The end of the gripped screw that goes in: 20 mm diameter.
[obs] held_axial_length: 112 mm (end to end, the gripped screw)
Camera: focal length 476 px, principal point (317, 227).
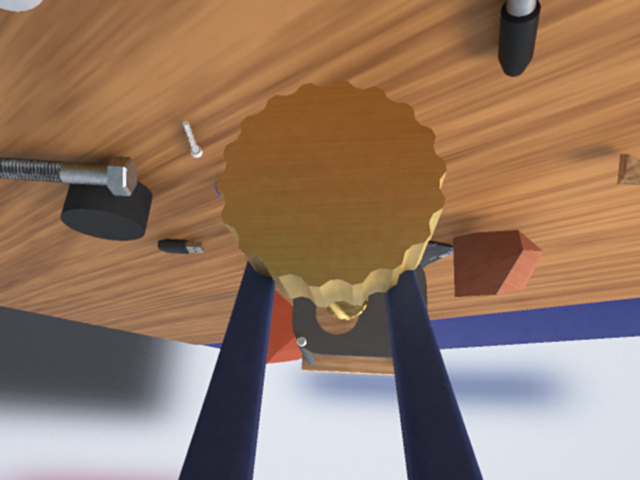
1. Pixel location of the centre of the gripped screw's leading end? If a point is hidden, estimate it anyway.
(345, 296)

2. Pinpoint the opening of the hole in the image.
(337, 312)

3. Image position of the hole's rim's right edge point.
(358, 312)

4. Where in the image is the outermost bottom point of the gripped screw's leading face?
(345, 318)

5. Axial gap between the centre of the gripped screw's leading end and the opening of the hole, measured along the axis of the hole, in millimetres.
Unclear when looking along the axis: probably 10 to 34 mm. A look from the side would help.

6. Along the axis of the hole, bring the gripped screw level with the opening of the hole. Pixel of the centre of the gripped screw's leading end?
(345, 313)

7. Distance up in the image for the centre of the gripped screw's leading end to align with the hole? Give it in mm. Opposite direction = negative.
+0.4

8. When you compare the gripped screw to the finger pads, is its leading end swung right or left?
right

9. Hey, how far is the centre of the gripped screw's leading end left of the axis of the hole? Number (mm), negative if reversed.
-4.0

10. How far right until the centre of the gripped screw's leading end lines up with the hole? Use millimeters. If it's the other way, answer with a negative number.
-4.0

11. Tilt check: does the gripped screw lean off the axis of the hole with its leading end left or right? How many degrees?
right, 2°

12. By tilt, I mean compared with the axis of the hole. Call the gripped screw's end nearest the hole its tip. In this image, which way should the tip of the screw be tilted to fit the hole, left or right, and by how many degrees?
Left, 2 degrees

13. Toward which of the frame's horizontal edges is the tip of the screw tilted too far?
Toward the top edge
